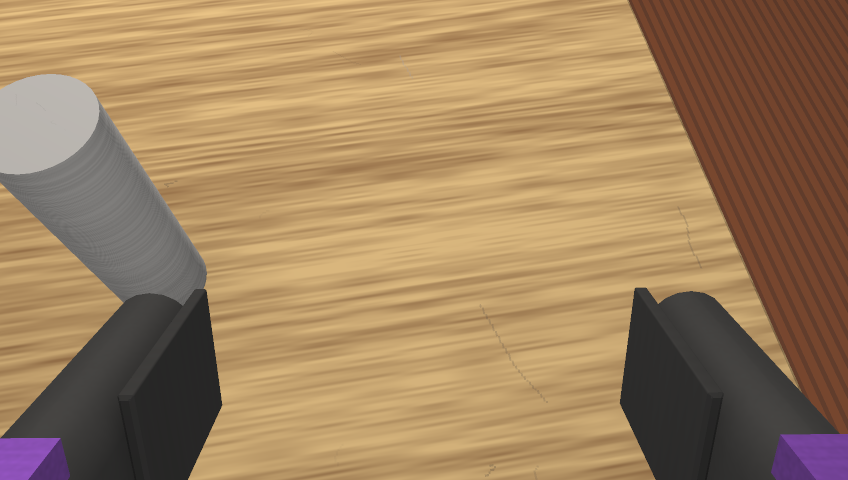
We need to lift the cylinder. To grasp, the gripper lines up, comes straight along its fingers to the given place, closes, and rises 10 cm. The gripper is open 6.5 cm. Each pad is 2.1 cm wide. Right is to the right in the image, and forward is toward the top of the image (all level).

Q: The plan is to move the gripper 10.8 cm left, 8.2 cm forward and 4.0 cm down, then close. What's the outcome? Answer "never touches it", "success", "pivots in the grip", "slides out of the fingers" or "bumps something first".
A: success
